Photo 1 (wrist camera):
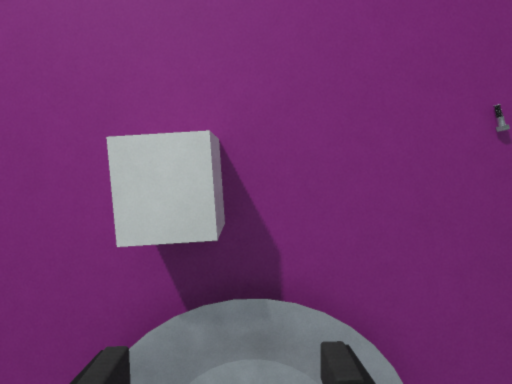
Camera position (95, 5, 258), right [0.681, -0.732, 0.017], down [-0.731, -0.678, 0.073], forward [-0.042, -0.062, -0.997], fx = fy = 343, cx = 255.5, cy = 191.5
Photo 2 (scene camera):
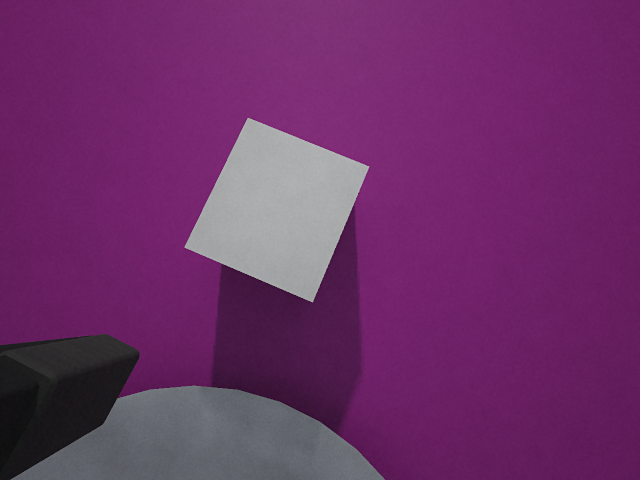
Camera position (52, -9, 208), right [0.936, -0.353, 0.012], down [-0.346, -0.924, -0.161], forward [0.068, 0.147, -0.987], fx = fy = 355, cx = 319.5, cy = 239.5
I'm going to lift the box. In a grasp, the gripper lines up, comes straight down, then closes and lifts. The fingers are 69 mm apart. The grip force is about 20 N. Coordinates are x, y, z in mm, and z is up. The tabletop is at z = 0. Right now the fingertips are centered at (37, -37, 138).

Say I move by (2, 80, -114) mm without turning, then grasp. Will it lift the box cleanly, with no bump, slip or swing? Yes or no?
No

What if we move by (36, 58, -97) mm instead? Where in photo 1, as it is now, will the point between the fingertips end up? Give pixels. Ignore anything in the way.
(207, 175)

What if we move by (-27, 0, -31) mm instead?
(191, 365)

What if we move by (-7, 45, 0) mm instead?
(119, 296)

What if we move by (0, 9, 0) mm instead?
(207, 347)

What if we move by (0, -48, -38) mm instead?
(304, 381)

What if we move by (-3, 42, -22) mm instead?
(149, 273)

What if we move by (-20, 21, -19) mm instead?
(158, 338)
